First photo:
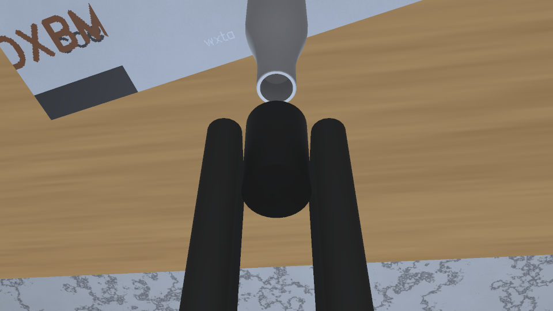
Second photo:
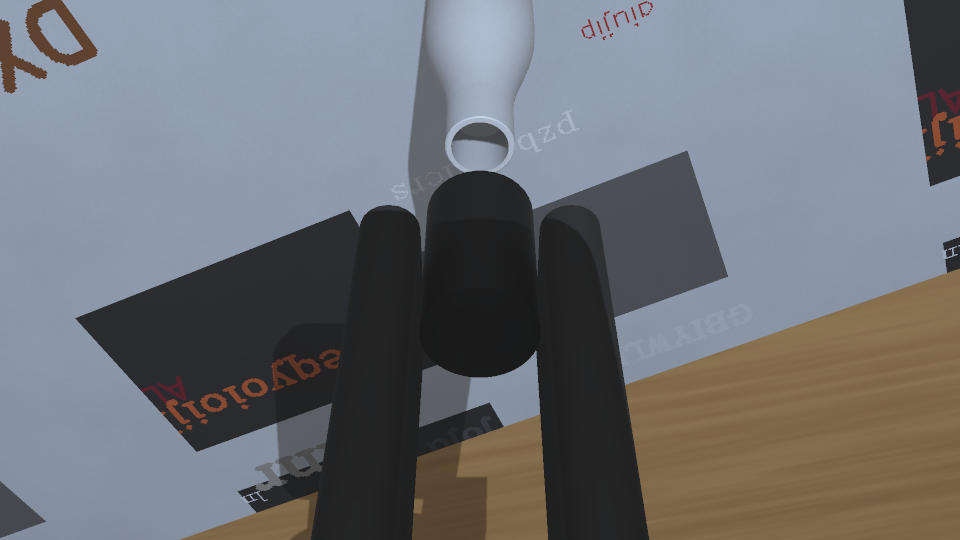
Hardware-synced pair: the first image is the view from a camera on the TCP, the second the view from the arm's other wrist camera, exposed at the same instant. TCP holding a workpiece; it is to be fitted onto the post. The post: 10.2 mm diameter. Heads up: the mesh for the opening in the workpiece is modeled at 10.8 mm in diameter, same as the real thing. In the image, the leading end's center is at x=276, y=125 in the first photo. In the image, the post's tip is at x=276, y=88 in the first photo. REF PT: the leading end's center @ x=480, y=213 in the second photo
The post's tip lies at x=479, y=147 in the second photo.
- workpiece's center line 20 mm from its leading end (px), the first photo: x=276, y=180
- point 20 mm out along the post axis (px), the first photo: x=276, y=132
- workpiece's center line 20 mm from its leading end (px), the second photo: x=480, y=312
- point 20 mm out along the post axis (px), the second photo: x=479, y=229
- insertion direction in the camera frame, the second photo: [0.00, -0.62, 0.78]
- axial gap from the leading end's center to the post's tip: 17 mm
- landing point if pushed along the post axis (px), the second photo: x=480, y=146
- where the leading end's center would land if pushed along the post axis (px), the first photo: x=276, y=89
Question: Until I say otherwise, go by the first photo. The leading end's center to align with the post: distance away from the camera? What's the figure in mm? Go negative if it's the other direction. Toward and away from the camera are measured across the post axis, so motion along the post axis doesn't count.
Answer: 0
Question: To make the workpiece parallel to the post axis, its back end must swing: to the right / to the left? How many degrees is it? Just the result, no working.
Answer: 0 deg
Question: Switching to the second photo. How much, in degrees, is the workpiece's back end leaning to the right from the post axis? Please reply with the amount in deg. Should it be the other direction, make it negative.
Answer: 0
